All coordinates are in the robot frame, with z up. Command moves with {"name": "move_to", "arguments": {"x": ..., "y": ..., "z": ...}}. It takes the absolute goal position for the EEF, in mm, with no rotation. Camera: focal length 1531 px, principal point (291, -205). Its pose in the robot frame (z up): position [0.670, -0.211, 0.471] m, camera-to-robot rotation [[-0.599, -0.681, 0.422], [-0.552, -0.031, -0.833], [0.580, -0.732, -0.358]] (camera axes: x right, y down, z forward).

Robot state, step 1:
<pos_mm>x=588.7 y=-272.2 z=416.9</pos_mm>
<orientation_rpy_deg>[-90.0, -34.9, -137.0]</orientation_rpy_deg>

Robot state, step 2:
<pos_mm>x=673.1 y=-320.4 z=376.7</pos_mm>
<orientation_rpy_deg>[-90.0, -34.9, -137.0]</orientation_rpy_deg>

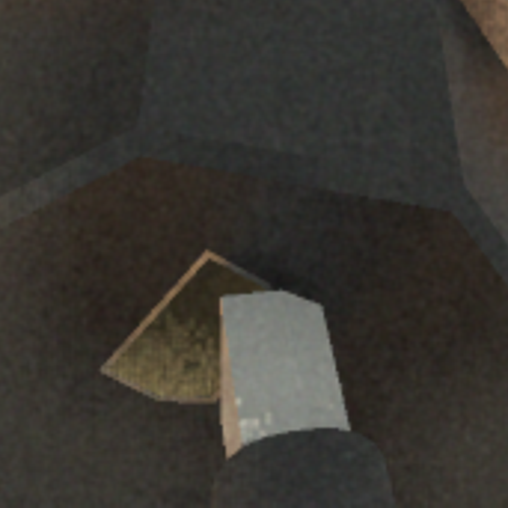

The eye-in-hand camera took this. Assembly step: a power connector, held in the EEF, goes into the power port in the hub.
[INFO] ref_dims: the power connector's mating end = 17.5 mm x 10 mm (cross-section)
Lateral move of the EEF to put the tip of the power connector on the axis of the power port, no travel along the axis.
{"name": "move_to", "arguments": {"x": 677.4, "y": -316.4, "z": 372.9}}
